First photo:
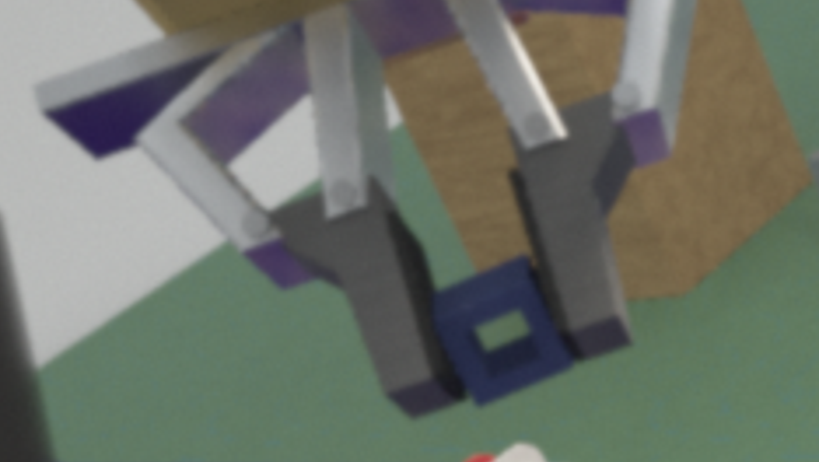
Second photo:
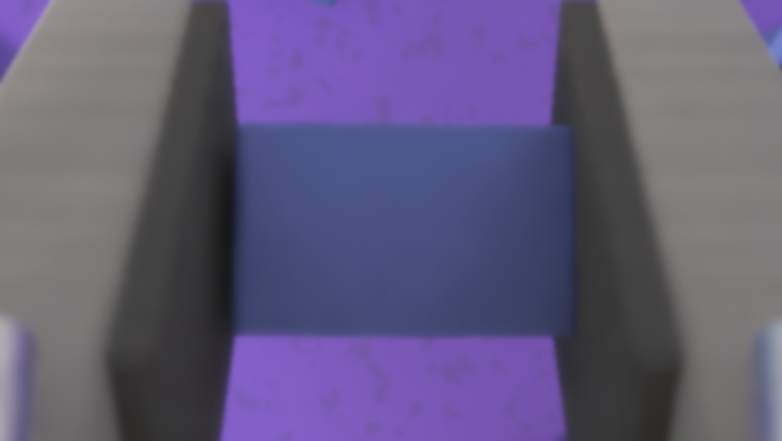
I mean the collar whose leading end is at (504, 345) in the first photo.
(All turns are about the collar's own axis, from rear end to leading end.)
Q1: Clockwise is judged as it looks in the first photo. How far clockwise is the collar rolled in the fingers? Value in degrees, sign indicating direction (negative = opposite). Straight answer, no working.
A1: -5
